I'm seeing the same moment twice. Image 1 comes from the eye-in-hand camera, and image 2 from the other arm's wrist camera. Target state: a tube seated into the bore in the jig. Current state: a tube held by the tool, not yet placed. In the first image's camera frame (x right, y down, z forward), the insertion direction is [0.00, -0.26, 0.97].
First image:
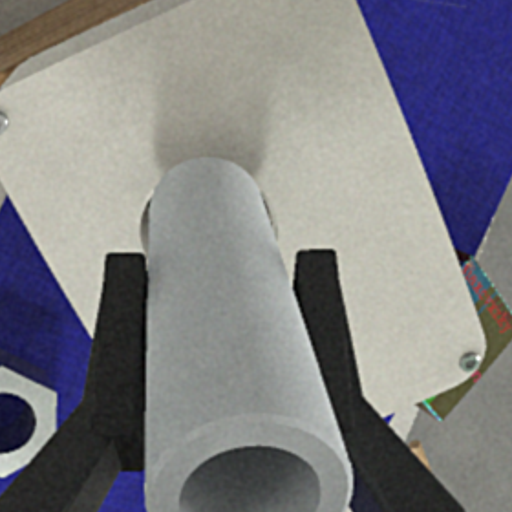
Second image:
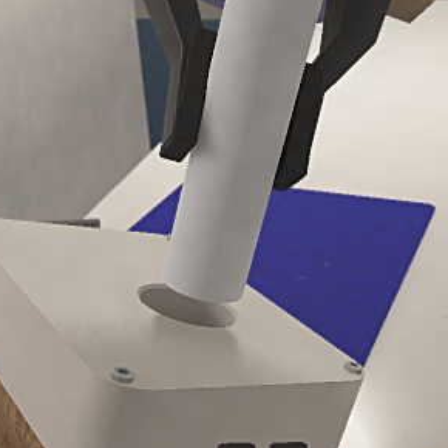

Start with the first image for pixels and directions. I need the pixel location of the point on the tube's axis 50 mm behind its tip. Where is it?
[226, 343]
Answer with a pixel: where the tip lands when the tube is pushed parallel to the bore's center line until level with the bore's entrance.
[205, 193]
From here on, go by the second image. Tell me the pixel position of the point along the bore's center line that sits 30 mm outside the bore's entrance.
[217, 202]
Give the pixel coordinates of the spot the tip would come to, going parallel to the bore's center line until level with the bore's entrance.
[193, 316]
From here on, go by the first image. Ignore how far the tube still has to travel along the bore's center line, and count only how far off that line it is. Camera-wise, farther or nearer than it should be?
Nearer
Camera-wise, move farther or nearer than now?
Farther
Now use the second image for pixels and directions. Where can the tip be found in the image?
[202, 285]
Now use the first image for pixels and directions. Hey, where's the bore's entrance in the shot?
[206, 233]
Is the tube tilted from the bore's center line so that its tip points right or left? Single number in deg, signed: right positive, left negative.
-2
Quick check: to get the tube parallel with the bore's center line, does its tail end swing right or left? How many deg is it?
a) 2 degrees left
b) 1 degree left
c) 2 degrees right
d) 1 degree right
a
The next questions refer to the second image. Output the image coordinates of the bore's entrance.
[188, 304]
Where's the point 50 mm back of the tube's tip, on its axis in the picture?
[249, 96]
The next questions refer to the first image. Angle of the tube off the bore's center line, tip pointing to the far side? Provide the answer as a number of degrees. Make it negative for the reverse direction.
1
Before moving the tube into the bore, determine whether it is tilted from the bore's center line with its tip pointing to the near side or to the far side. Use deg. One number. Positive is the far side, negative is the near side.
1
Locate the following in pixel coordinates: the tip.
[206, 211]
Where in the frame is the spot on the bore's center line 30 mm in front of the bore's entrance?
[210, 305]
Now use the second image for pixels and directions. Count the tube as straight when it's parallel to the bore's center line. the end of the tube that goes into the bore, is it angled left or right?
right
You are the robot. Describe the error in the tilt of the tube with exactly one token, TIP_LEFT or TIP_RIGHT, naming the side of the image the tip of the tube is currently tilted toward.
TIP_RIGHT
